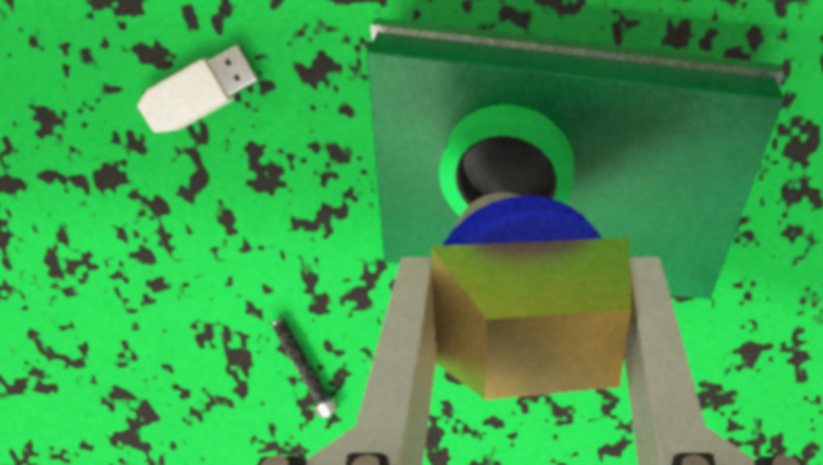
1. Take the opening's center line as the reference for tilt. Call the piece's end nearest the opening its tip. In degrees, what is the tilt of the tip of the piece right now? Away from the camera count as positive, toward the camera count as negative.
+17°

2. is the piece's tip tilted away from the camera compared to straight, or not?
yes

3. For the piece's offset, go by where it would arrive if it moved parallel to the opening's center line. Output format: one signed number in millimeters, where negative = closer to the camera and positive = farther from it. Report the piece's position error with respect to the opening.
6

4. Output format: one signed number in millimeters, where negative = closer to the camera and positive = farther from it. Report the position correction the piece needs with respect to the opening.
-6

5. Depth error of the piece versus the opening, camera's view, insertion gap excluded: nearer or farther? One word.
farther

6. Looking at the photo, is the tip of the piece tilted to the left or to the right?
To the left.

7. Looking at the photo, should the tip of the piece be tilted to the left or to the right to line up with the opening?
To the right.

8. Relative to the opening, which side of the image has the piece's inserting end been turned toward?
Left
